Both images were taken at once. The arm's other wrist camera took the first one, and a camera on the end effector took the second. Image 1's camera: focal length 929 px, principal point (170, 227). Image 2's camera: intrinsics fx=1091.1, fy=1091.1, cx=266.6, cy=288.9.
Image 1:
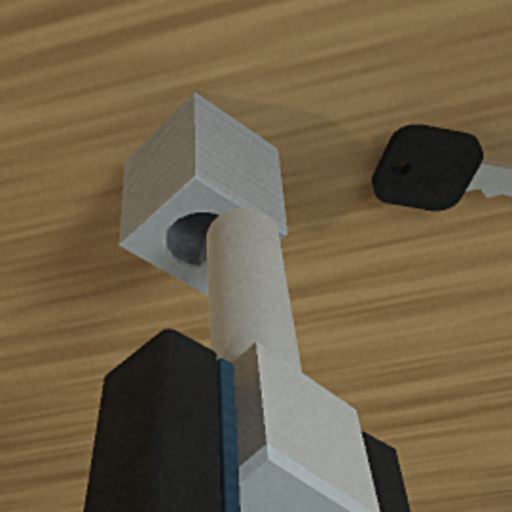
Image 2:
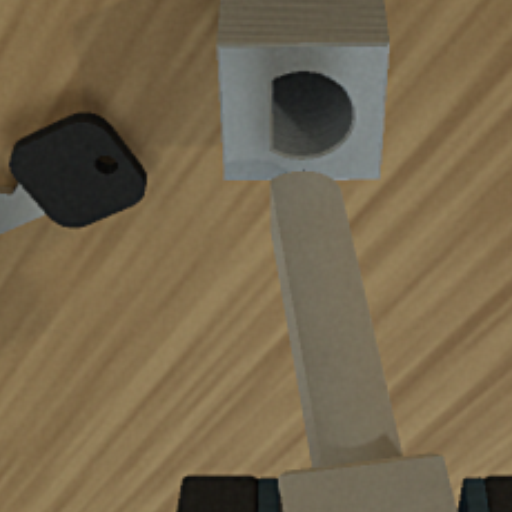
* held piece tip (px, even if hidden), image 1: (242, 237)
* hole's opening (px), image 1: (202, 241)
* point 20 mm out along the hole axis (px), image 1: (204, 321)
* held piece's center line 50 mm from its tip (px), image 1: (262, 435)
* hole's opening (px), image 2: (302, 116)
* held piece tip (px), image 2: (295, 200)
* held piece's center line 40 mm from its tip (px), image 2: (346, 453)
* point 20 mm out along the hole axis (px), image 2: (304, 209)
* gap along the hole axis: 6.2 mm
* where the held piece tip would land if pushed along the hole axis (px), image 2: (295, 173)
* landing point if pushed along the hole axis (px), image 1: (241, 214)

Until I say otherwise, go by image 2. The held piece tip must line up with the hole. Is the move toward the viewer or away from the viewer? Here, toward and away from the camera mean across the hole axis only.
toward

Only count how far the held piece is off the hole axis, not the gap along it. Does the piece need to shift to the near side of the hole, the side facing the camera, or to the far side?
near

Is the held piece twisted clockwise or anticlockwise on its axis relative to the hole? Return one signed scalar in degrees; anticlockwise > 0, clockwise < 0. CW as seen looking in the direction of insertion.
0.0

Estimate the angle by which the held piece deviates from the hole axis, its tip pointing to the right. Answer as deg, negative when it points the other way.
-7.8

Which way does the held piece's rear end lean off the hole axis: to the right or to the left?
right

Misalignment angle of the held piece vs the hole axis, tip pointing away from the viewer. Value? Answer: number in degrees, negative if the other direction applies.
-9.9

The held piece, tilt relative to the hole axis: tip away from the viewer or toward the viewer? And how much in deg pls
toward, 9.9 degrees
